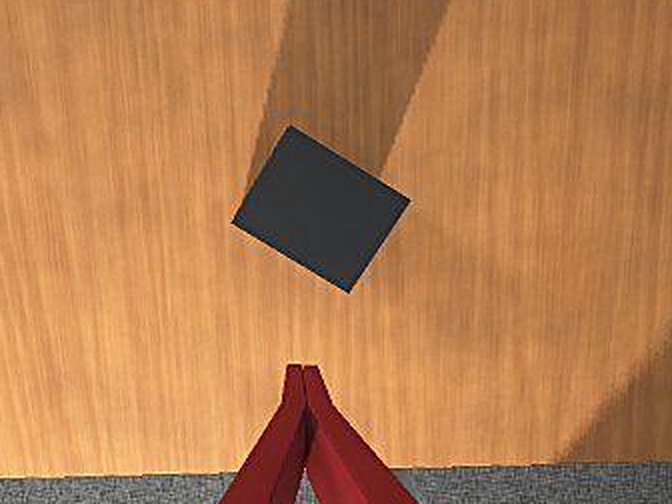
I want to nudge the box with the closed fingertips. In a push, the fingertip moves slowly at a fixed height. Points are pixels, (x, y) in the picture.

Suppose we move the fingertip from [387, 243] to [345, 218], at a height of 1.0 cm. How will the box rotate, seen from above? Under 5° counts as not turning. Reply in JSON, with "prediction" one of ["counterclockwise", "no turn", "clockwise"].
{"prediction": "no turn"}
